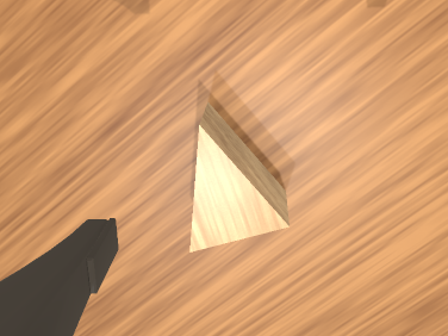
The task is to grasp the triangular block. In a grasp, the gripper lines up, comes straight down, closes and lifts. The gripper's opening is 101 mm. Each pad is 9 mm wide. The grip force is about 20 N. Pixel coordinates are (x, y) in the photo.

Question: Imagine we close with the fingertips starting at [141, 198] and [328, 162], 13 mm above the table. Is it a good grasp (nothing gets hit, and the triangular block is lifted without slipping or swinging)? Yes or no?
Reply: Yes
